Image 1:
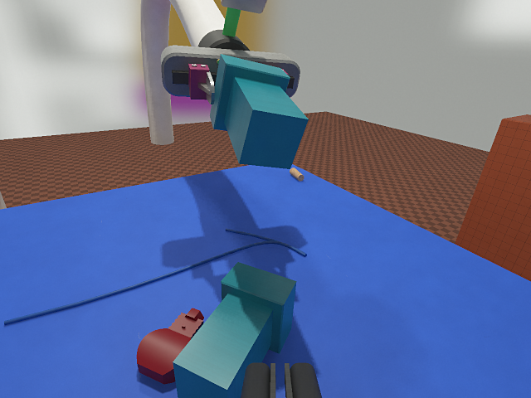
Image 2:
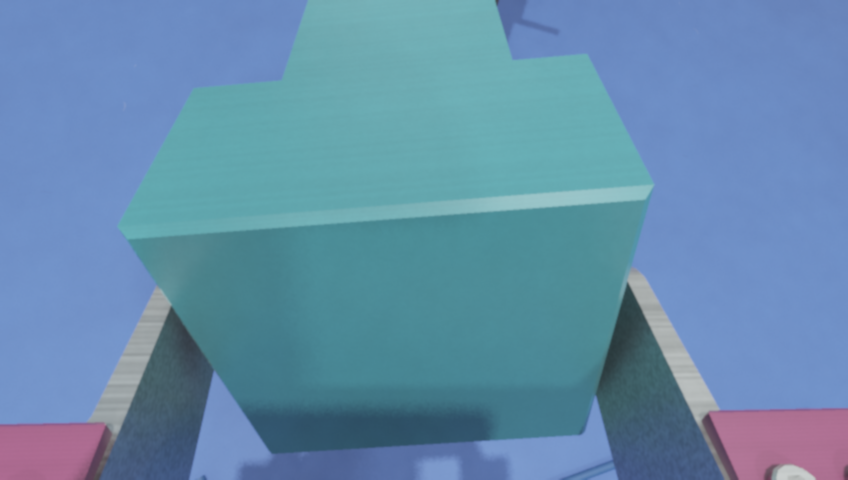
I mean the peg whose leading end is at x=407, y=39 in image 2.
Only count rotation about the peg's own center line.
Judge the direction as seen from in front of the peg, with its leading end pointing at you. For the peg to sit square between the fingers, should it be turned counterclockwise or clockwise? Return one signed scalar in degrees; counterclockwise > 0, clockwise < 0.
8
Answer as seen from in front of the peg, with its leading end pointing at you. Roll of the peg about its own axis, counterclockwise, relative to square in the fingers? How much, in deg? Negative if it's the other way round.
-8
